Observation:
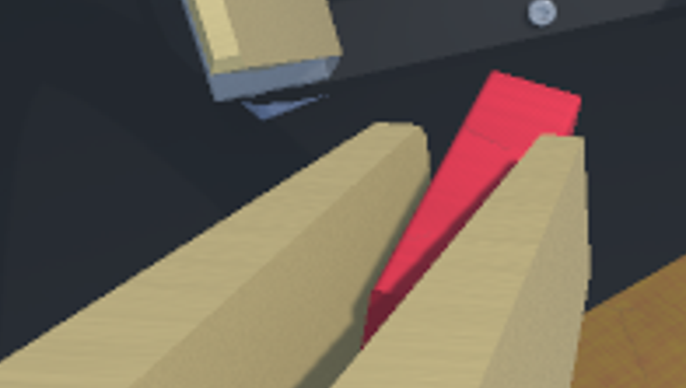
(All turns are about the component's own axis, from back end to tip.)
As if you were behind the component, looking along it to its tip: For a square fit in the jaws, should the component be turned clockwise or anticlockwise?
Anticlockwise
